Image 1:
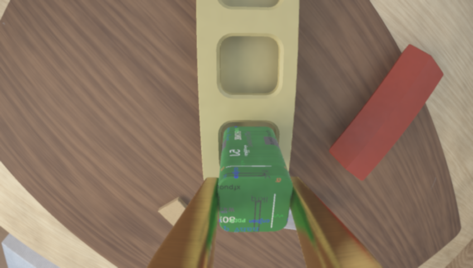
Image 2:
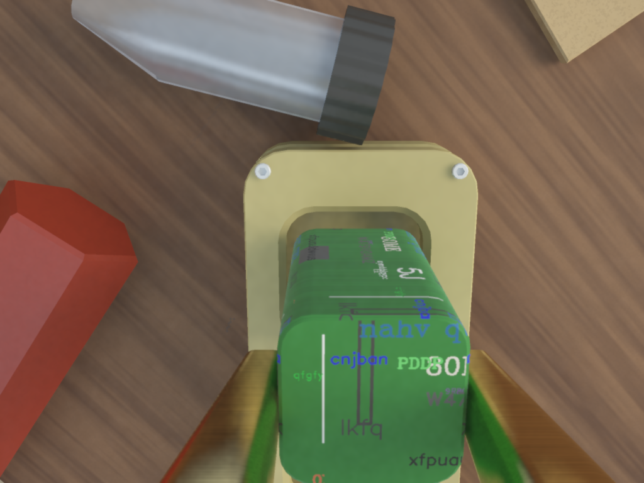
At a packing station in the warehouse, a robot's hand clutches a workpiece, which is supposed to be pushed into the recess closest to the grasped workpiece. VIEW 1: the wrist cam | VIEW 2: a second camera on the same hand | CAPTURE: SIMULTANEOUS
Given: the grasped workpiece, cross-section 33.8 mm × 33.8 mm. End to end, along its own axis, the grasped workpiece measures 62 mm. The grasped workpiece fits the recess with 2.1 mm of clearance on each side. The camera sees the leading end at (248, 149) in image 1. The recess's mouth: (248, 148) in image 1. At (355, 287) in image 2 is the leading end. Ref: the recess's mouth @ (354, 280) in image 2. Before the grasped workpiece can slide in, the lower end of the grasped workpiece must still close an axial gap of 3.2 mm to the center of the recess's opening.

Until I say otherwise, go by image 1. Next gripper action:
It's lined up and straight, so guide it straight in.

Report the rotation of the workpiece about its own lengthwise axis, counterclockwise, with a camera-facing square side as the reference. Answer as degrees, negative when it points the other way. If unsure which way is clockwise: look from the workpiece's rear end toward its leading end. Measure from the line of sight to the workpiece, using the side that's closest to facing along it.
-7
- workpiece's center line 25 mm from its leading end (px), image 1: (250, 167)
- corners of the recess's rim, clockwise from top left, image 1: (220, 123), (277, 123), (273, 172), (221, 172)
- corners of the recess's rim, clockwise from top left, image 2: (284, 213), (425, 213), (419, 343), (286, 343)
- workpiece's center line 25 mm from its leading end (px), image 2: (360, 323)
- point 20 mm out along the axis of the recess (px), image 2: (358, 306)
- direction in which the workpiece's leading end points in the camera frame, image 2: [0.00, -0.26, 0.97]
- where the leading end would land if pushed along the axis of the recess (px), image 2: (354, 283)
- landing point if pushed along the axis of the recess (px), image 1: (248, 147)
